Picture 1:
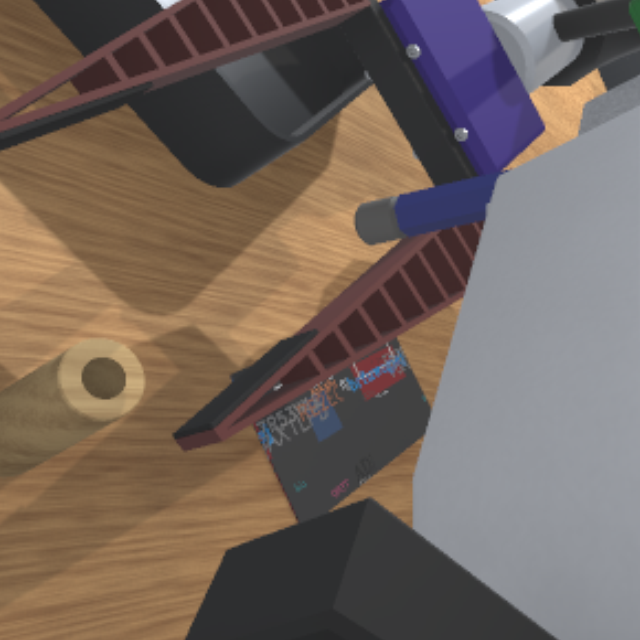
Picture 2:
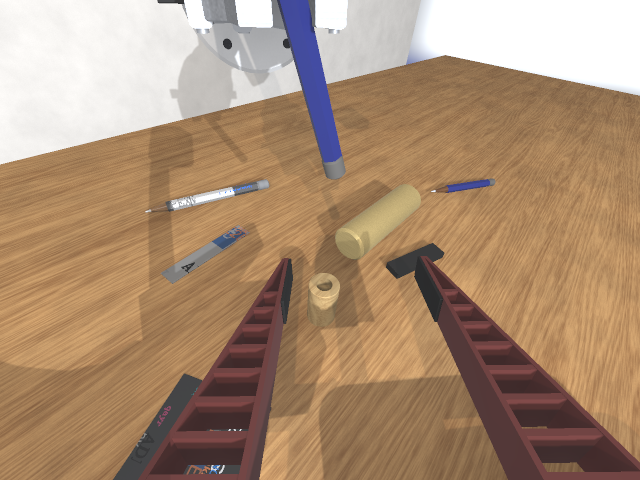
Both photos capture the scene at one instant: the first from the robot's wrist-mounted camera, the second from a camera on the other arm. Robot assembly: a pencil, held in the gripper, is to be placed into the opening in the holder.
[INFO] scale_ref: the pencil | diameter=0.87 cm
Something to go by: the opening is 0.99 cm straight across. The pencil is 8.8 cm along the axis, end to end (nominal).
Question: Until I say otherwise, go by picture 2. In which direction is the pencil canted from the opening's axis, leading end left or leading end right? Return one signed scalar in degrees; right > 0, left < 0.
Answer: 17
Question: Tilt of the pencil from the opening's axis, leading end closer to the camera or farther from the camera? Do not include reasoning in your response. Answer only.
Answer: Farther
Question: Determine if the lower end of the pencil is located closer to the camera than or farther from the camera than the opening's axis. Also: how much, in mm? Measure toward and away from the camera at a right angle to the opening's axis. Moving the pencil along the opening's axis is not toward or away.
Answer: 0.3 mm closer
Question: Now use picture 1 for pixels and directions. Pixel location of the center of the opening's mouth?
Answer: (104, 378)
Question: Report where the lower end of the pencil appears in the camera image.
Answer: (362, 225)
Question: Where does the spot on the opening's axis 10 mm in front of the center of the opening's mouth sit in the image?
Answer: (135, 359)
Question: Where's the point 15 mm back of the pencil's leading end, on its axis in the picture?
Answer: (433, 209)
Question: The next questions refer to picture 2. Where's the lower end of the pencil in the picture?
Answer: (336, 174)
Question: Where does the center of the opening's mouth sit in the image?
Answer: (324, 284)
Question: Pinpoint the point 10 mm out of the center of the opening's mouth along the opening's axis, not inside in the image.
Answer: (325, 273)
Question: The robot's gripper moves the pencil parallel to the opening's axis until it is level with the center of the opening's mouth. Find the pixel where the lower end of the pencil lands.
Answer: (323, 284)
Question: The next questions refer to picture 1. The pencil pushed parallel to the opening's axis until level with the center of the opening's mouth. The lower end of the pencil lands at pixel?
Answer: (106, 378)
